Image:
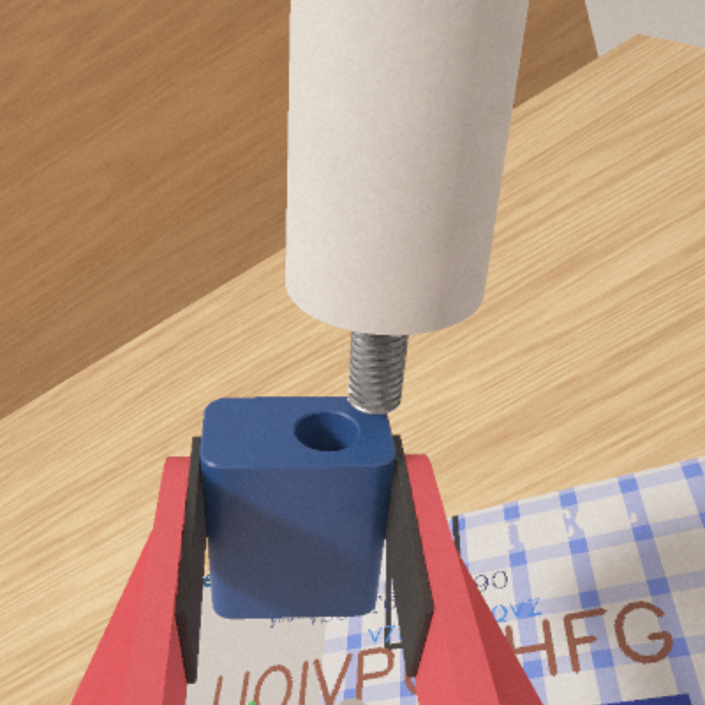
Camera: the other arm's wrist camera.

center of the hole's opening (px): (327, 429)
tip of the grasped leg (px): (374, 399)
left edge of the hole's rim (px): (295, 427)
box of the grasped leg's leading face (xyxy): [348, 384, 400, 415]
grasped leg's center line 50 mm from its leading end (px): (398, 113)
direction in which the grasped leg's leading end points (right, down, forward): [-0.01, 0.79, 0.62]
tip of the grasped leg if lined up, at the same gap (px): (327, 419)
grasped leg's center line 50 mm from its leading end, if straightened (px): (403, 111)
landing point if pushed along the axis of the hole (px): (373, 409)
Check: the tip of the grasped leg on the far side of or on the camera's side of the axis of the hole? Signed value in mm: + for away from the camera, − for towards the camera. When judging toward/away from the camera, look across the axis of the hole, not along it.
7
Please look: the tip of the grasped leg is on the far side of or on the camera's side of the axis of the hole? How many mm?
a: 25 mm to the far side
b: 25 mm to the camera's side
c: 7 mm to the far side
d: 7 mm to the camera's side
c
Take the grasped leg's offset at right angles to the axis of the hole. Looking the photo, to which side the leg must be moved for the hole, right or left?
Left
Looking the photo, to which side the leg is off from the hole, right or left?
Right
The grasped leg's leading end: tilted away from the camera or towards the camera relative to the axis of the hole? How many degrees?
away, 1°
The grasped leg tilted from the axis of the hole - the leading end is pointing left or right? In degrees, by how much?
right, 1°
